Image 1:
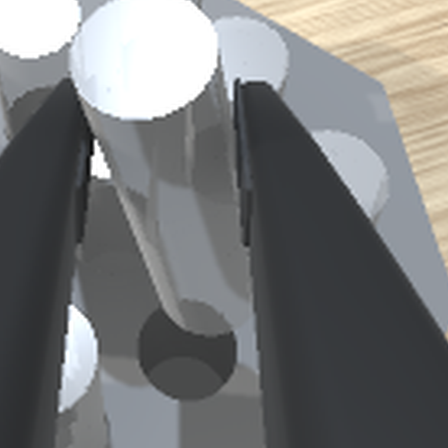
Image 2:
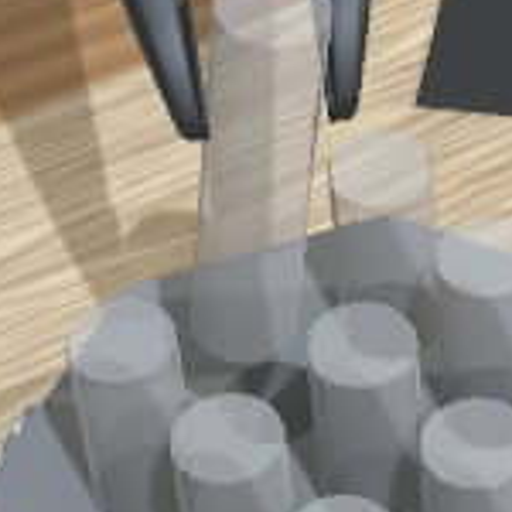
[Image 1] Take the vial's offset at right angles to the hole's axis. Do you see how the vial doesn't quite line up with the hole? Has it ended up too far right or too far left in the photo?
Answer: It's ended up too far right.

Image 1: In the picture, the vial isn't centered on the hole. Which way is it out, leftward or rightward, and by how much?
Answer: Rightward, 3.6 mm

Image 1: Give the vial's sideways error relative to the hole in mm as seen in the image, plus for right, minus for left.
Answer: +3.6 mm

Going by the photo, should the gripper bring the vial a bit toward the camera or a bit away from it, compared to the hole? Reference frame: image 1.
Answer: A bit toward the camera, 3.3 mm.

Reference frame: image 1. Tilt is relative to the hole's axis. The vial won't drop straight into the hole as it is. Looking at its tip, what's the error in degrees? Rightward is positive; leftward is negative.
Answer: +9°
